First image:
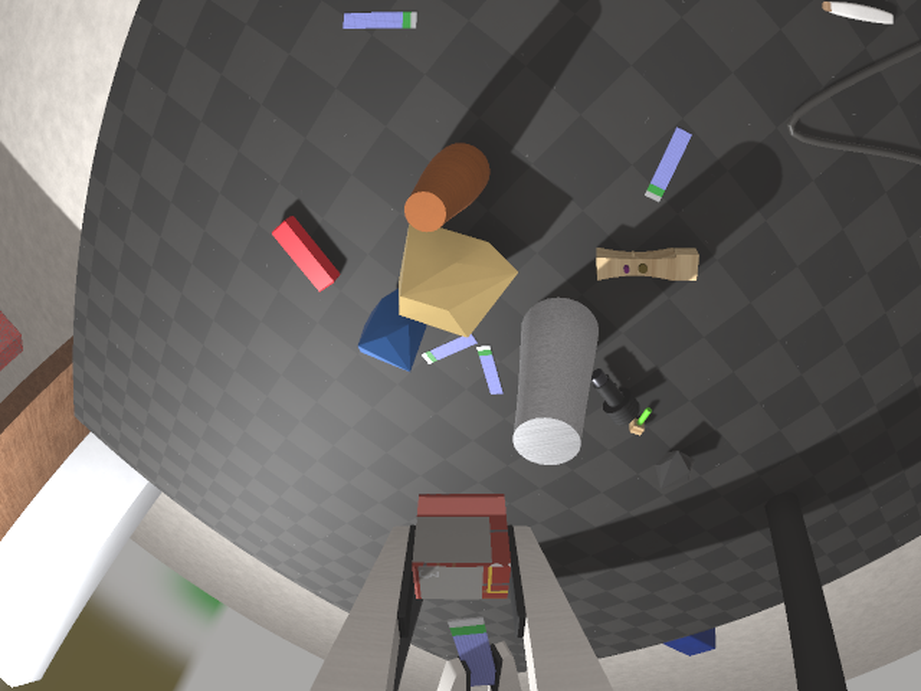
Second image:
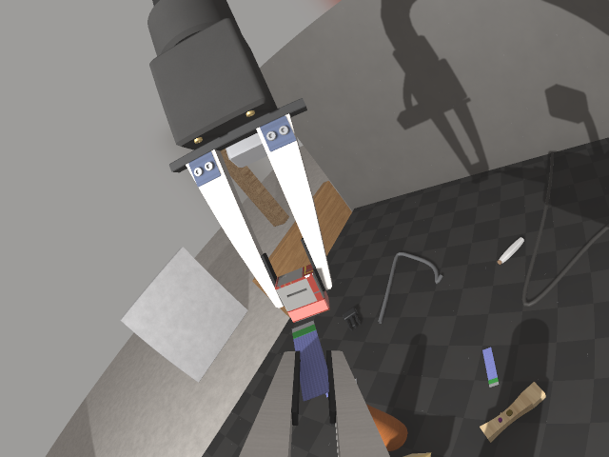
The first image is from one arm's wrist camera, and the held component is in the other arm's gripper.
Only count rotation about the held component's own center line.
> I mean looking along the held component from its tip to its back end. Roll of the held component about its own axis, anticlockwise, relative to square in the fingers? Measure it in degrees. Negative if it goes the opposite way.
-21
